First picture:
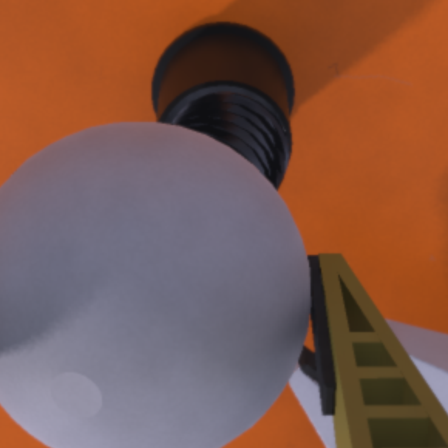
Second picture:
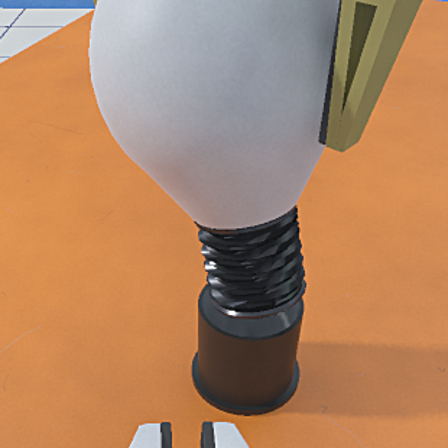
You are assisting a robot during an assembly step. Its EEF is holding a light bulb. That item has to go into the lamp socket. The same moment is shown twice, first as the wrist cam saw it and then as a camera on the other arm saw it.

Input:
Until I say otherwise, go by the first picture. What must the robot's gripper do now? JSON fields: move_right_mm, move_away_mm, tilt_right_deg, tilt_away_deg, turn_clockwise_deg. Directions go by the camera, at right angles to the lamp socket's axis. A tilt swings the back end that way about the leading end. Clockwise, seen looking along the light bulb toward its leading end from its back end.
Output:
{"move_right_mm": -1.6, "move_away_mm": 0.9, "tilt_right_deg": 15, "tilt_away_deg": 1, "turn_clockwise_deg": 0}
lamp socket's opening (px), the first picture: (223, 144)
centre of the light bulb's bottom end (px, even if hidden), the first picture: (231, 147)
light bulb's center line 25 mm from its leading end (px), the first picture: (197, 201)
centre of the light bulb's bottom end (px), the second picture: (258, 294)
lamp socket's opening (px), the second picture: (250, 302)
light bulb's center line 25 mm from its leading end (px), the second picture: (244, 208)
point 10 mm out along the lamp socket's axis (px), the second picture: (253, 274)
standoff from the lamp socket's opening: 3.3 mm
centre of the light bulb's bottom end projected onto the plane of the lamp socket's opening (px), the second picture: (257, 303)
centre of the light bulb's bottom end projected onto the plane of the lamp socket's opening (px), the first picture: (230, 140)
